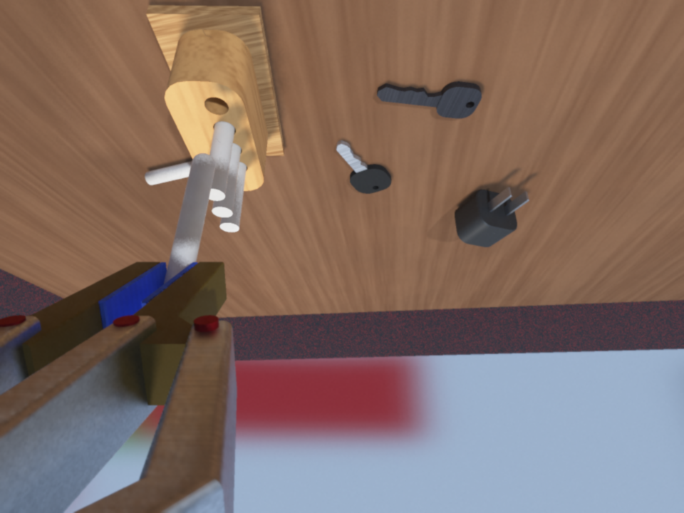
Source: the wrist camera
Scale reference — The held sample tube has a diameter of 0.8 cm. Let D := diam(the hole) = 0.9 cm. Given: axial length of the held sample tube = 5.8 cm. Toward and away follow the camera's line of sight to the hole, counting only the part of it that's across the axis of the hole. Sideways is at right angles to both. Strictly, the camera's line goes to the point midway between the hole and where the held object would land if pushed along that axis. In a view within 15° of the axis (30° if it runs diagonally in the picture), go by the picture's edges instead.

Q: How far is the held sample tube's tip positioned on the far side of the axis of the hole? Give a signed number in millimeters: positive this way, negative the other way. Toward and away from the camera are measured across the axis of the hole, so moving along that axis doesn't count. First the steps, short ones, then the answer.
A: Tip at [205, 155], hole at [216, 106]
Gap along the axis ≈ 23.8 mm
Pushed straight in, it lands at [214, 105]
Its miss has a component of 0.0 px closer to the camera
Scale that way ≈ 1.87 px/mm
Offset = 0.0 / 1.87 = 0.0 mm
Answer: 0.0

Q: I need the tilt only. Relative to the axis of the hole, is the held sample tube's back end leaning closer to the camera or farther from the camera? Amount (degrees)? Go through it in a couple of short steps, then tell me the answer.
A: Tip at [205, 155]
30 mm back along its center line: [189, 231]
If it were straight, that would be at [192, 228]
The difference has a component of 3.3 px farther from the camera
At about 1.4 px/mm, that's 3.3 / 1.4 = 2.4 mm
Its back end leans asin(2.4 / 30) = 5° that way, so its tip points closer to the camera
Answer: 5° farther

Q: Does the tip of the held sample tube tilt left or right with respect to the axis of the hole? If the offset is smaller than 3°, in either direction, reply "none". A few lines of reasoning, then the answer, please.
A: Tip at [205, 155]
30 mm back along its center line: [189, 231]
If it were straight, that would be at [192, 228]
The difference has a component of 3.0 px left
At about 3.25 px/mm, that's 3.0 / 3.25 = 0.9 mm
Its back end leans asin(0.9 / 30) = 2° that way, so its tip points right
Answer: none

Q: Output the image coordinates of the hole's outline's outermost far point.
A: [215, 114]

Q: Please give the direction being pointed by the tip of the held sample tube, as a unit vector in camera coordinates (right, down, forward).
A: [0.06, -0.93, 0.37]
